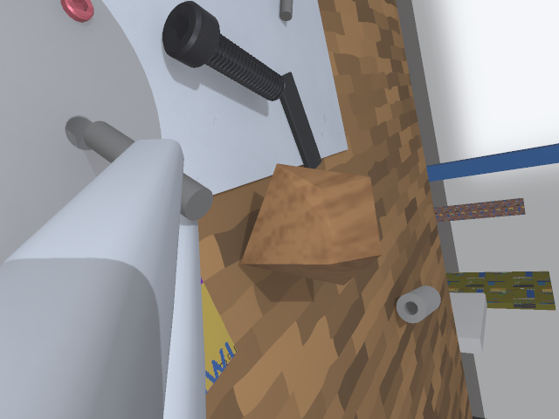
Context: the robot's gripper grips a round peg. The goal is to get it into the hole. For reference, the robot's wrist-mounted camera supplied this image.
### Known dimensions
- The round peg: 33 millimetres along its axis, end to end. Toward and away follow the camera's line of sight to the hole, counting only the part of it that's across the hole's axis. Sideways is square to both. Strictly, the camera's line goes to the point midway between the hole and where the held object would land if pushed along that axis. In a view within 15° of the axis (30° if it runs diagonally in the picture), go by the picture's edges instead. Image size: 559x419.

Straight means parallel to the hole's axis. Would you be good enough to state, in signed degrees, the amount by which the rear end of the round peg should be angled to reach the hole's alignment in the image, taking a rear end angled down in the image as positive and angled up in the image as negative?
-31°

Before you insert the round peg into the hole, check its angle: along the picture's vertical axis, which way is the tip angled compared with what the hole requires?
Up

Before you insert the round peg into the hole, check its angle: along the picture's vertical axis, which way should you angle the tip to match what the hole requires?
Down

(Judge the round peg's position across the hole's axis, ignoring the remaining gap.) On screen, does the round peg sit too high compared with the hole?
No

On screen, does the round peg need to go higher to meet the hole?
Yes
